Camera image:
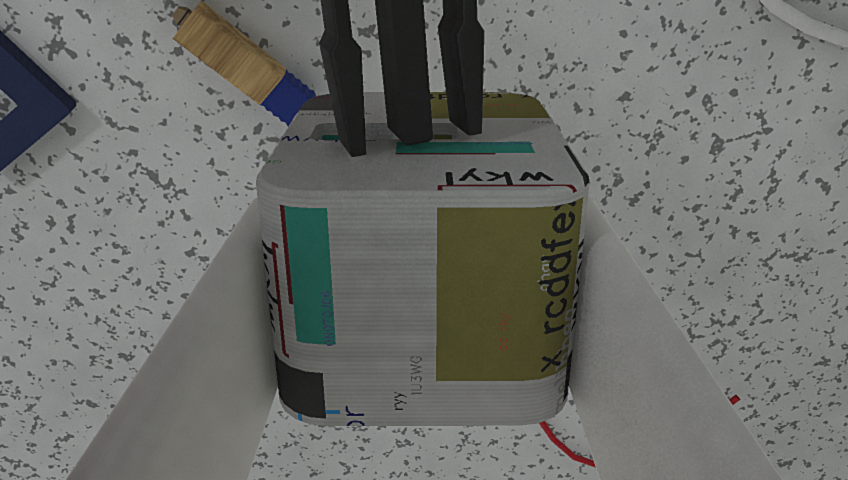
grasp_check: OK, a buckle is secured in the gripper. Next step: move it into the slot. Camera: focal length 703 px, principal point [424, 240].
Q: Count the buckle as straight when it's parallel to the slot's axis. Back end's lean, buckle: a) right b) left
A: b
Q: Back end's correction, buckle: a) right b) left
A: a
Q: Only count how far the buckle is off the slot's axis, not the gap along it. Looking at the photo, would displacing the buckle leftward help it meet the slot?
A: Yes
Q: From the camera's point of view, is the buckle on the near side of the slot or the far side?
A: The near side.
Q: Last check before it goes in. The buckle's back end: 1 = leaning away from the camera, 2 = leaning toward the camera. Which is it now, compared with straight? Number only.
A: 2
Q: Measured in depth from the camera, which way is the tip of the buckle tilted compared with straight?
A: Away from the camera
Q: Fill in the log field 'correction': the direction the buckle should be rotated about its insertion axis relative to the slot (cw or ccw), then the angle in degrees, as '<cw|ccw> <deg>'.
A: cw 18
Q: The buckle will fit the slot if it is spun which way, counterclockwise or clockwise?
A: clockwise
